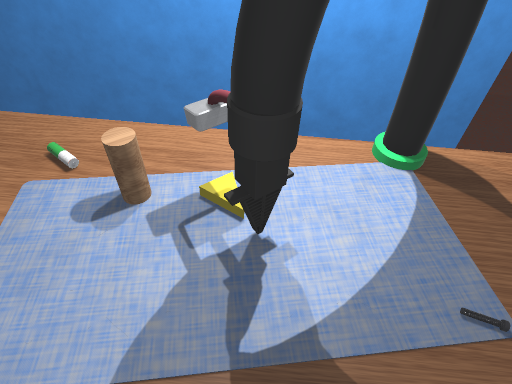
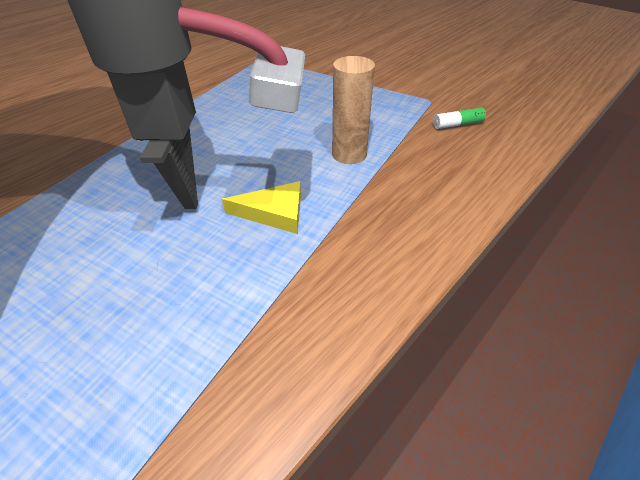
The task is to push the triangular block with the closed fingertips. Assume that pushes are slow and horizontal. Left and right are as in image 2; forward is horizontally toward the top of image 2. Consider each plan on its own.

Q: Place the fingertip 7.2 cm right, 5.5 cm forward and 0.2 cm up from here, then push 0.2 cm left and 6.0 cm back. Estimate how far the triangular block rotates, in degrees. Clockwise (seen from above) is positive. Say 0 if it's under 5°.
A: -29

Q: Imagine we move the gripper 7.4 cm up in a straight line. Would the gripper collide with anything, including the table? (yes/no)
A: no

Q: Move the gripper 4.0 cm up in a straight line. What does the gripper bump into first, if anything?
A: Nothing

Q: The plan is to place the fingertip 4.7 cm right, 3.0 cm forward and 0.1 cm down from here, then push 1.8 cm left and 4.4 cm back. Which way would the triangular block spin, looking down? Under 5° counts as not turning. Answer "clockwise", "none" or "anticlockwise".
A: anticlockwise

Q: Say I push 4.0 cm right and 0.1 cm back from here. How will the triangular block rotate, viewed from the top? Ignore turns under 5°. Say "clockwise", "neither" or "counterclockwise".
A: neither

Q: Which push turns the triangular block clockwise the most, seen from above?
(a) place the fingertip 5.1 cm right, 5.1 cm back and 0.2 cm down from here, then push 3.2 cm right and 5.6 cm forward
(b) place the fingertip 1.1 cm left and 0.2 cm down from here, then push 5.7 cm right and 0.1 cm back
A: (a)

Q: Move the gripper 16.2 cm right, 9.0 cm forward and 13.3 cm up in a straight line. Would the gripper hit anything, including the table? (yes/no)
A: no

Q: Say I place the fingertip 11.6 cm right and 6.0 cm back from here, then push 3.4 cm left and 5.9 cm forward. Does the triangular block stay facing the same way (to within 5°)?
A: No.

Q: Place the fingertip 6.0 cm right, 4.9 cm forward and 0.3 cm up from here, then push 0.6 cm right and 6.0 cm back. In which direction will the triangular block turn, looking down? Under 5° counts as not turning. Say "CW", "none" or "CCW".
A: CCW

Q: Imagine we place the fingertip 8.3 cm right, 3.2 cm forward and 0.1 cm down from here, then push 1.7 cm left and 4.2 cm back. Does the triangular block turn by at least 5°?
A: Yes.

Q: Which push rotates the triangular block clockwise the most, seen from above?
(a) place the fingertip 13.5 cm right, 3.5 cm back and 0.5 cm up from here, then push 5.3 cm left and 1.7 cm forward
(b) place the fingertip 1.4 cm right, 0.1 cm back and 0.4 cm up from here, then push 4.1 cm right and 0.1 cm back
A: (a)
